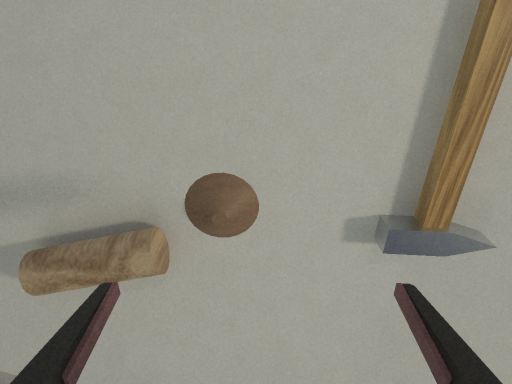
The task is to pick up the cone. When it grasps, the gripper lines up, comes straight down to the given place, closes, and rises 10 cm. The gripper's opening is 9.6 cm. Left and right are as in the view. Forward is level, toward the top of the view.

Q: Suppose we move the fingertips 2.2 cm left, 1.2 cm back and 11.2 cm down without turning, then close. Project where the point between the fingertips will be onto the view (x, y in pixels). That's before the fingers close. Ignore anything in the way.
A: [223, 182]

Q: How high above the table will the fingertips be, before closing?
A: 1.3 cm

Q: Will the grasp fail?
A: Yes.
